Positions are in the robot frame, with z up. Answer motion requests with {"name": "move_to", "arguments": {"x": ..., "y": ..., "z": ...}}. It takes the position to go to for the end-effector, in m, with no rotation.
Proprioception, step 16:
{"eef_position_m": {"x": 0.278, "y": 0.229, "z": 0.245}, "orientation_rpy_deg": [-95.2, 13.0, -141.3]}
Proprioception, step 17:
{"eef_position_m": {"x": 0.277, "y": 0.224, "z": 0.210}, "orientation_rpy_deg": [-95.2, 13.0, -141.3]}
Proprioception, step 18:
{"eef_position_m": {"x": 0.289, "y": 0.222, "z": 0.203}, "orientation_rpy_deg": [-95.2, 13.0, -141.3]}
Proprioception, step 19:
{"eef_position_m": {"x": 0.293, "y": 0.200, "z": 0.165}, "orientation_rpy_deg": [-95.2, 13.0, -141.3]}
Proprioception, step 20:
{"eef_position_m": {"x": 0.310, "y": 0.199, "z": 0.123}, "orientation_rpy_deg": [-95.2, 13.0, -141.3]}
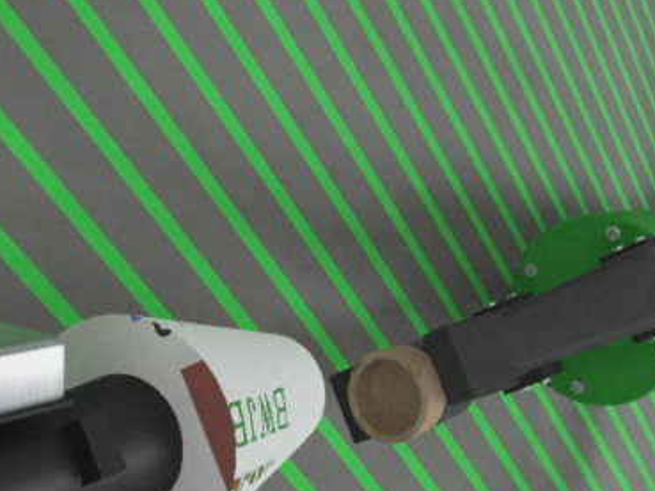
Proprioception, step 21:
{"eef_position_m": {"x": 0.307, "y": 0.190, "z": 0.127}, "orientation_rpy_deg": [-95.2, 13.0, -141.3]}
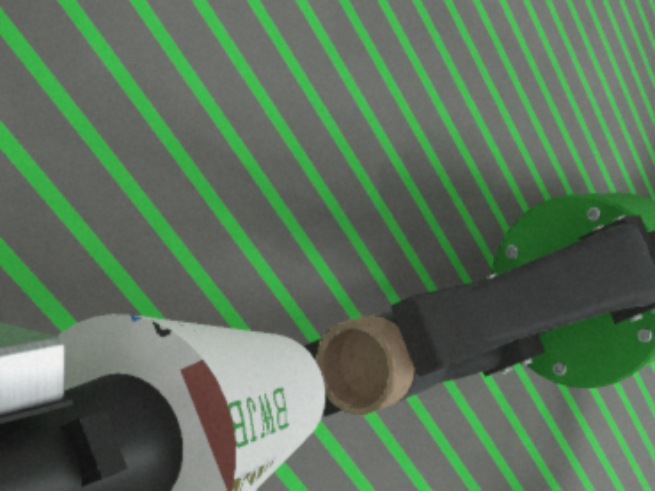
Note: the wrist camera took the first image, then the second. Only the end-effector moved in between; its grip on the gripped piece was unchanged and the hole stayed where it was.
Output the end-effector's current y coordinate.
0.190
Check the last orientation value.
[-95.2, 13.0, -141.3]
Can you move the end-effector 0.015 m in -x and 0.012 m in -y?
{"name": "move_to", "arguments": {"x": 0.292, "y": 0.178, "z": 0.127}}
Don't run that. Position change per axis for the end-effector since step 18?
{"x": 0.018, "y": -0.032, "z": -0.076}
